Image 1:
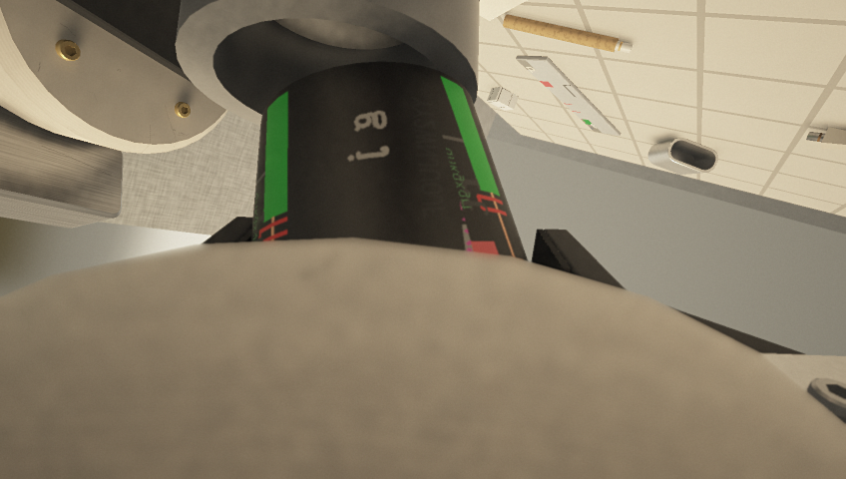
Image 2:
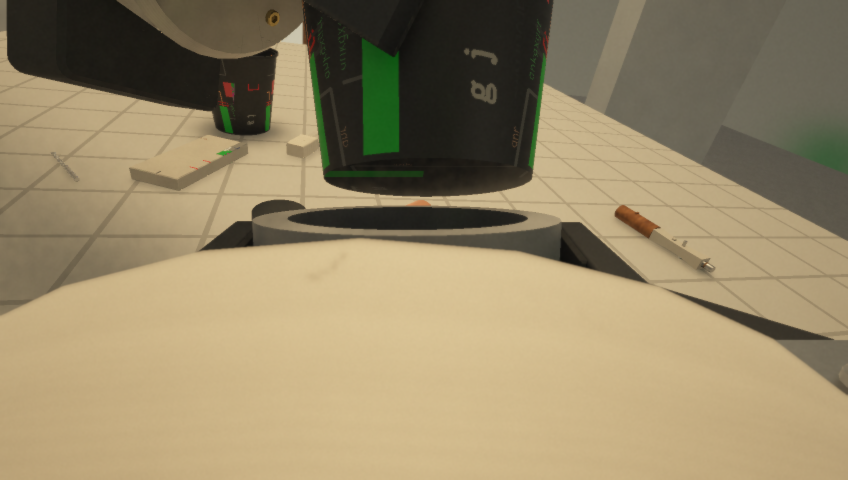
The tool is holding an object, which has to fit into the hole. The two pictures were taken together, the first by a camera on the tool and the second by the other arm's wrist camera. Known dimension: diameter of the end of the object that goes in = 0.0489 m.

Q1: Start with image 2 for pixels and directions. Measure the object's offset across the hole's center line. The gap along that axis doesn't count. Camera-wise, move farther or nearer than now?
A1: Nearer

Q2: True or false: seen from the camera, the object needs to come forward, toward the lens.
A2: True

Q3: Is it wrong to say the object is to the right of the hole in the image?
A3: No

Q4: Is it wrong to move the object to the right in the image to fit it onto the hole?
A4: Yes

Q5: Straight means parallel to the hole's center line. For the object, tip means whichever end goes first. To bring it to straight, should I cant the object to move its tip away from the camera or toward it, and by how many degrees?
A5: Tip away from the camera, 11.1°

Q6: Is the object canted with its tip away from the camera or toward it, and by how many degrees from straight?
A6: Tip toward the camera, 11.1°
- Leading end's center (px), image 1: (371,127)
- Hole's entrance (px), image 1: (336,93)
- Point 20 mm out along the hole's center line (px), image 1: (331,175)
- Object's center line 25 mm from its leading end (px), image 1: (384,228)
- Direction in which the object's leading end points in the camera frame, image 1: [-0.15, -0.97, 0.21]
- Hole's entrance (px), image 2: (408,215)
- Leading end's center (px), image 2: (427,182)
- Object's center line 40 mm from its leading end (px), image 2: (427,20)
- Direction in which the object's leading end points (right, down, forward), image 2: [0.00, 1.00, -0.04]
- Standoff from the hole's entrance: 7.4 mm
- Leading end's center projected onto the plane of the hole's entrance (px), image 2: (427,212)
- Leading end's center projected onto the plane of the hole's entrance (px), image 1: (372,98)

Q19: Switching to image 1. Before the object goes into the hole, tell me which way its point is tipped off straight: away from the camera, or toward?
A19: Away

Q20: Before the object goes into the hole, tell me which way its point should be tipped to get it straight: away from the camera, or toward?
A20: Toward

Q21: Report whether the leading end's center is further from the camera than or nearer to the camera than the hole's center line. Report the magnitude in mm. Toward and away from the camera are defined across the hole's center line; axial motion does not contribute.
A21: Further, 0.3 mm

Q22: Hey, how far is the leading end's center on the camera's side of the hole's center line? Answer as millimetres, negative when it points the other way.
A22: -0.3
